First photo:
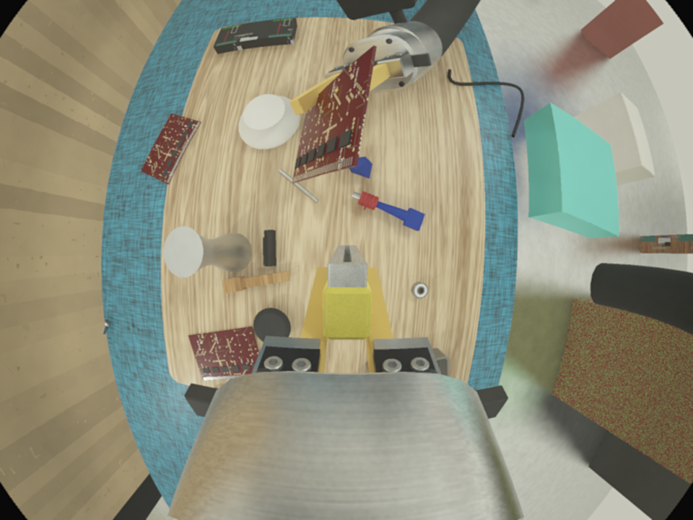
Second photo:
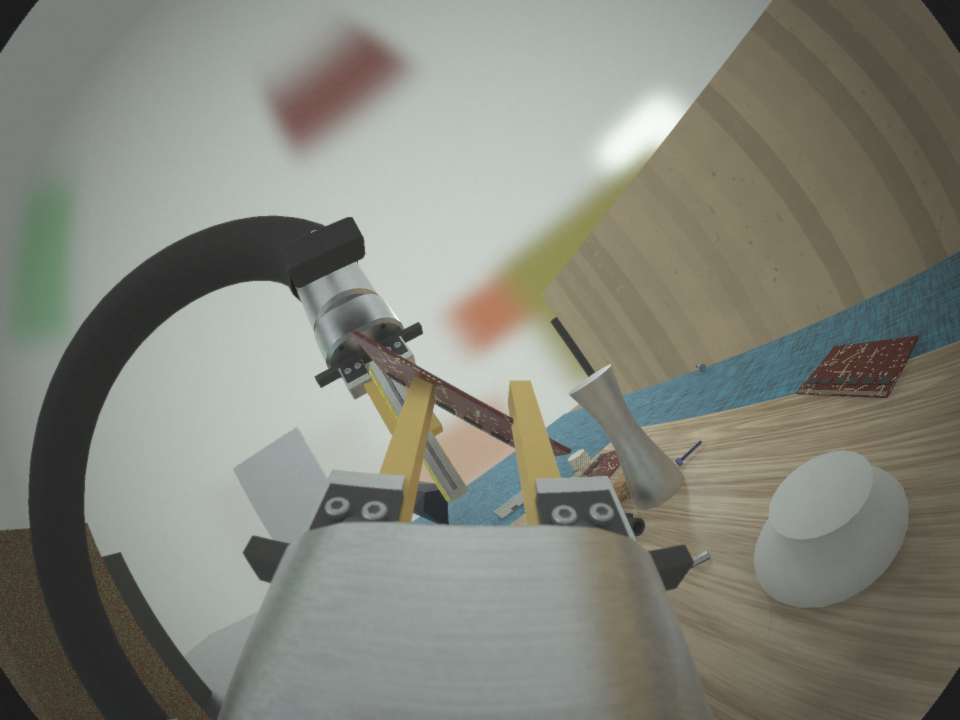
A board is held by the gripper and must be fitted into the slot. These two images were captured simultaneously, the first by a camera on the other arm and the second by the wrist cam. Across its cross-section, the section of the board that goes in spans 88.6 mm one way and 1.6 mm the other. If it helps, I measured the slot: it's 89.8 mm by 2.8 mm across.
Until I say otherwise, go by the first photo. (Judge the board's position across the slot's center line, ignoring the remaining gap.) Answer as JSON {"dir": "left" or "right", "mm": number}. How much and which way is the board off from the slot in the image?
{"dir": "left", "mm": 16.7}
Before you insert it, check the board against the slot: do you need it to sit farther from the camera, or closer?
Closer
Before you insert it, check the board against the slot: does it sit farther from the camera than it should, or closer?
Farther
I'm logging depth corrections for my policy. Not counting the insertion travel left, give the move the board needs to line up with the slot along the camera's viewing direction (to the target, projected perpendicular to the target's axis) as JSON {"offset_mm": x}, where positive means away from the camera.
{"offset_mm": -14.5}
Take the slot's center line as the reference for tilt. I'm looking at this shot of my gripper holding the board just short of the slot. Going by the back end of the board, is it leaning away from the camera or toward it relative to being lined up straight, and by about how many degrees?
Toward the camera, 2°
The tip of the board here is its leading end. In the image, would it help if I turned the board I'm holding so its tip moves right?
Yes
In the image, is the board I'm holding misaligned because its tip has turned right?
No
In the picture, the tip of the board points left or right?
left
